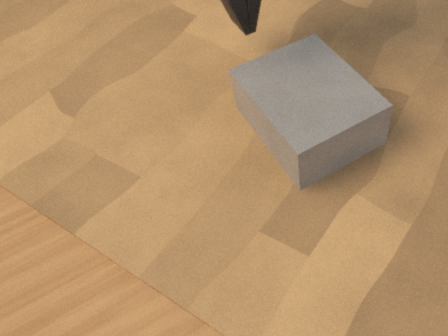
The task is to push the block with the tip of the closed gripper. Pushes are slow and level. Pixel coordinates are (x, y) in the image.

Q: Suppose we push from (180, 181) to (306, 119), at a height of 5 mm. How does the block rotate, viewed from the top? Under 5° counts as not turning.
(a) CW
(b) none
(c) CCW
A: b
